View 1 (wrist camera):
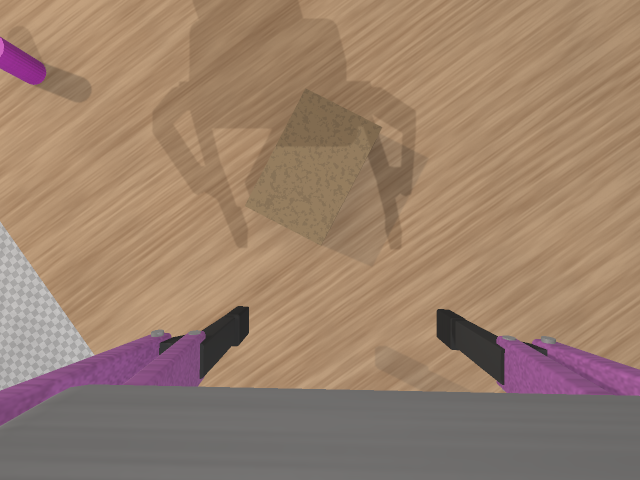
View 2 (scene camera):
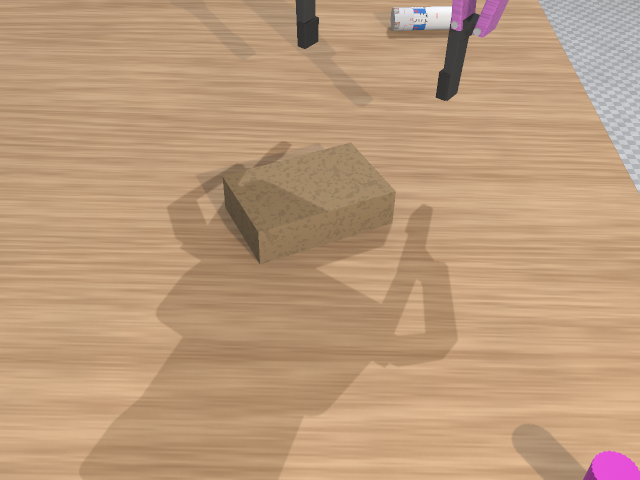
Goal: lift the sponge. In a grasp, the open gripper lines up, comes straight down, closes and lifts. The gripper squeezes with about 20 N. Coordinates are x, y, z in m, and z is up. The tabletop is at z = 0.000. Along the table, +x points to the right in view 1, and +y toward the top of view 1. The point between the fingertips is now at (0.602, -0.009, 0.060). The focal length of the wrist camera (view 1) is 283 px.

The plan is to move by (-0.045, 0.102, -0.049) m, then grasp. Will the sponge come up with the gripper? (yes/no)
no

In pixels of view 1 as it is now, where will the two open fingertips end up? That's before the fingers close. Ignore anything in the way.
(207, 169) and (350, 169)
